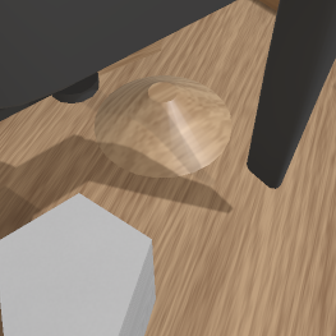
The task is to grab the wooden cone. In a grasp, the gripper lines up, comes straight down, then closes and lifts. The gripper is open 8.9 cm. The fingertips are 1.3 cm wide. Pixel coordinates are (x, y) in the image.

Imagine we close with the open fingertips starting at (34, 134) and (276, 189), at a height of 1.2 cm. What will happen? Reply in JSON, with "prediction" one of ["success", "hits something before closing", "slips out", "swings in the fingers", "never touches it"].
{"prediction": "never touches it"}
